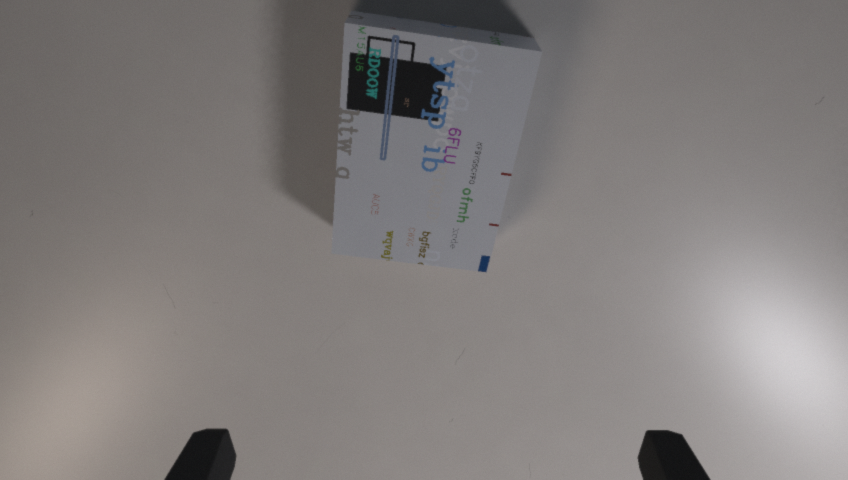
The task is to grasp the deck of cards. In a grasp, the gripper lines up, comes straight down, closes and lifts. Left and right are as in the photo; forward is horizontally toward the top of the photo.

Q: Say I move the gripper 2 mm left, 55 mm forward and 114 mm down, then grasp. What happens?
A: It slips out as the fingers close.
